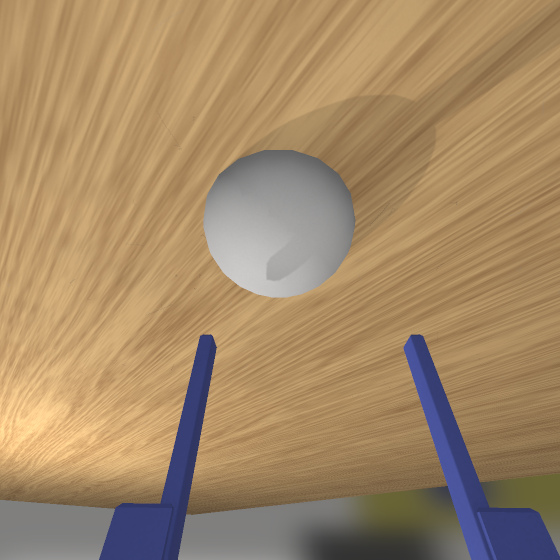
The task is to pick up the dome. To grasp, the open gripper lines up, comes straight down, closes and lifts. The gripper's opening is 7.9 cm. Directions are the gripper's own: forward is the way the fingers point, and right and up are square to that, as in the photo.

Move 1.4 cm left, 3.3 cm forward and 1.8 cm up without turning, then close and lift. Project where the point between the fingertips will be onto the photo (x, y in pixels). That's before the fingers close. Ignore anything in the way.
[277, 254]

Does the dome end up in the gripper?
No.

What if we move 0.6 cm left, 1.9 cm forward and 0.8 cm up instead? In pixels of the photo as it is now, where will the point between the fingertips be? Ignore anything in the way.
[294, 291]

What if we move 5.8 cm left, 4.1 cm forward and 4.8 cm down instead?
[211, 323]

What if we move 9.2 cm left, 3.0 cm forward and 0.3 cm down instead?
[123, 290]
